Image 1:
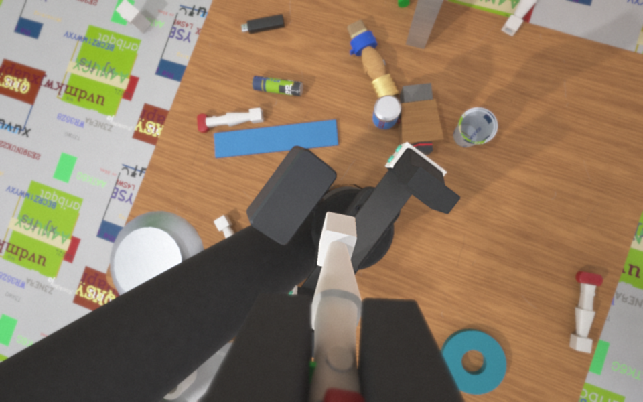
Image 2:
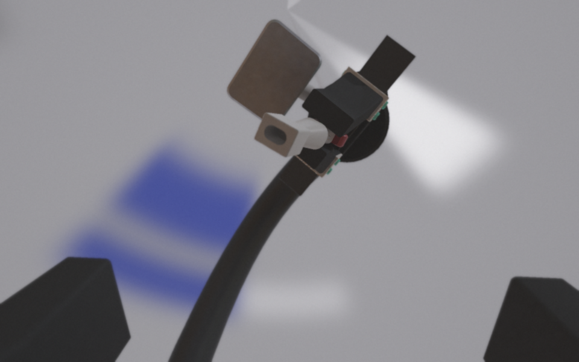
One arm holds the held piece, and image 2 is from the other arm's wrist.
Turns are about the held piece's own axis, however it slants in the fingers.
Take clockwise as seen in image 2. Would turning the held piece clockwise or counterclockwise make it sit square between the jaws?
clockwise

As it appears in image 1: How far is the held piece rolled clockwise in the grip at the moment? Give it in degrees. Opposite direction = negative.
11

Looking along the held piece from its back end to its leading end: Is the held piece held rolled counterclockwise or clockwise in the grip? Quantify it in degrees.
clockwise, 11°
